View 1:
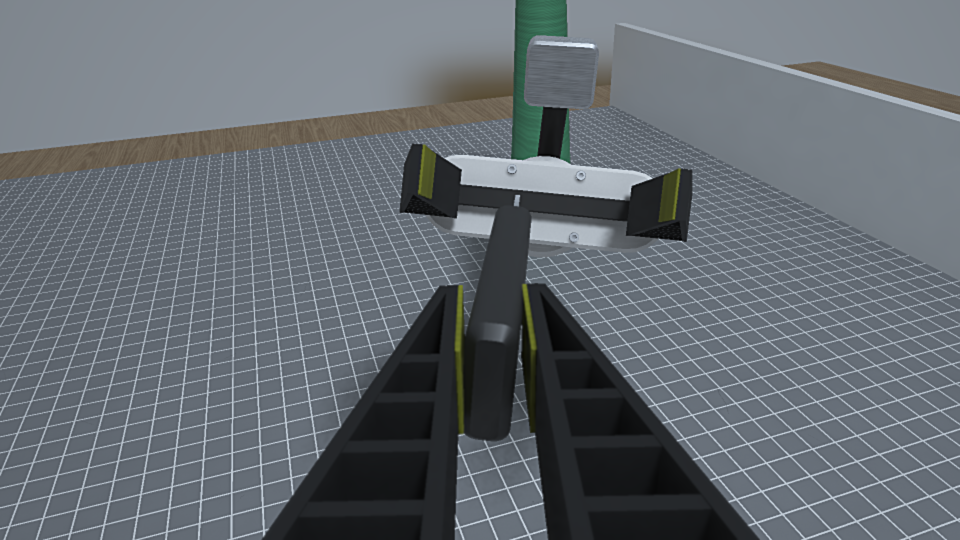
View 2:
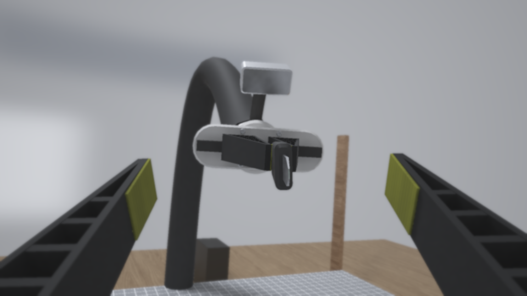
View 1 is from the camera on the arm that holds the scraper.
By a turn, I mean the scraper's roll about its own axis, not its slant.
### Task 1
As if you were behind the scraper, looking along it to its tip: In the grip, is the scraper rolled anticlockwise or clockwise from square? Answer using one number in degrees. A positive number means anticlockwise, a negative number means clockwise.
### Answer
-4.8
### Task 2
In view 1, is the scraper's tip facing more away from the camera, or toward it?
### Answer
away
